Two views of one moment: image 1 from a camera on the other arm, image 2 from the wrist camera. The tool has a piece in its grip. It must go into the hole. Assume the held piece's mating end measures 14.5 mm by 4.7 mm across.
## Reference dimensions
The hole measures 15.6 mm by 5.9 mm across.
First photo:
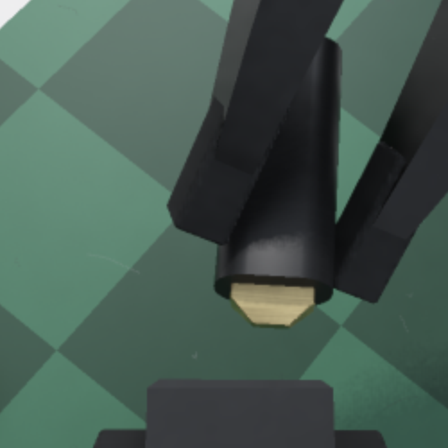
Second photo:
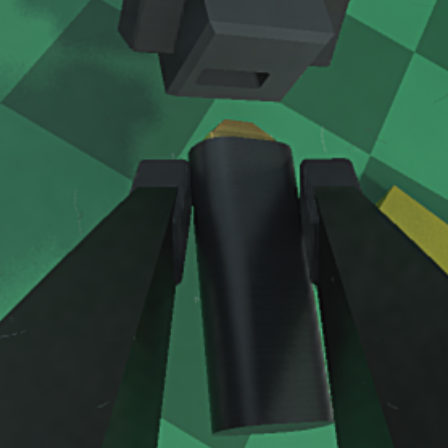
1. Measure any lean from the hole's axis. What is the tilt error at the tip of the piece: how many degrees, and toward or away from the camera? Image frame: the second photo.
3° toward the camera
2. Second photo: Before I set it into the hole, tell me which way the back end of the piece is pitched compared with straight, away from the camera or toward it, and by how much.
Away from the camera by 3°
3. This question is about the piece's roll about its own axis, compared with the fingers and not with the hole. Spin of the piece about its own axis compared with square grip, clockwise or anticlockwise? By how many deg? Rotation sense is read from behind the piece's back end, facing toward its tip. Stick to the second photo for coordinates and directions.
clockwise, 27 deg
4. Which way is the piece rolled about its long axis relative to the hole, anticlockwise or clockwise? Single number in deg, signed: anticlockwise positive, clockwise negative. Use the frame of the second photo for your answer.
-2
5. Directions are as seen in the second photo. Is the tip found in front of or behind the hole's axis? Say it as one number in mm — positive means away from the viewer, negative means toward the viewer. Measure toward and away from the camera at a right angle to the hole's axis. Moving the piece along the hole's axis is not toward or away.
-2.6
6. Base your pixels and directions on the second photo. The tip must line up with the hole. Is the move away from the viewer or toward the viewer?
away
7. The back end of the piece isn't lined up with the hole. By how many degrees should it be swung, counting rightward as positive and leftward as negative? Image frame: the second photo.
+6°
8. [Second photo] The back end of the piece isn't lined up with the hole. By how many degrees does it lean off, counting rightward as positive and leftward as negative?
-6°
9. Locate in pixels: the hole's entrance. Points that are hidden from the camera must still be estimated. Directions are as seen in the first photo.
(256, 396)
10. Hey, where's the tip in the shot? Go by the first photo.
(270, 326)
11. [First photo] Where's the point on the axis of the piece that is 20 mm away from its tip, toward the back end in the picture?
(277, 221)
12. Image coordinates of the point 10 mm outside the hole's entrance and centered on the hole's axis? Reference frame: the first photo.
(256, 339)
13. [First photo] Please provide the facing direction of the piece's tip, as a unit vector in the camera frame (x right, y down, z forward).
[-0.08, 0.93, -0.35]
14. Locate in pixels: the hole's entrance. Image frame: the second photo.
(232, 78)
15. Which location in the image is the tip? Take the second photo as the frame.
(236, 123)
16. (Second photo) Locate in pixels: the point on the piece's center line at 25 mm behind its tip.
(251, 245)
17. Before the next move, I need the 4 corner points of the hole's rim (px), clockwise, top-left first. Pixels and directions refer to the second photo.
(203, 68), (271, 73), (259, 88), (193, 84)
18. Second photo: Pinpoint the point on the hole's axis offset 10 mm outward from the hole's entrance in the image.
(242, 119)
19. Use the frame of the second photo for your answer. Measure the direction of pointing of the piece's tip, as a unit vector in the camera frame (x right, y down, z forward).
[-0.10, -0.87, 0.48]
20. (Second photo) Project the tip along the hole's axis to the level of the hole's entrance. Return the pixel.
(224, 73)
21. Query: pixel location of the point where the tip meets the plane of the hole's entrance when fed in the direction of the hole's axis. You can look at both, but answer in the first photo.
(271, 394)
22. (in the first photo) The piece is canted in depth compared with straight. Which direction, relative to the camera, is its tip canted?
Toward the camera
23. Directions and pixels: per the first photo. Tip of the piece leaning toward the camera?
Yes
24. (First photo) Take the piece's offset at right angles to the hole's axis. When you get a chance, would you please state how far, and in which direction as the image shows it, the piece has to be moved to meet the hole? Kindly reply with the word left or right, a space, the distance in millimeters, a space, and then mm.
left 2.5 mm
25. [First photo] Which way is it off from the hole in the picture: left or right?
Right
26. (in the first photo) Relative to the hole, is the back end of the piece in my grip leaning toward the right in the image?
Yes
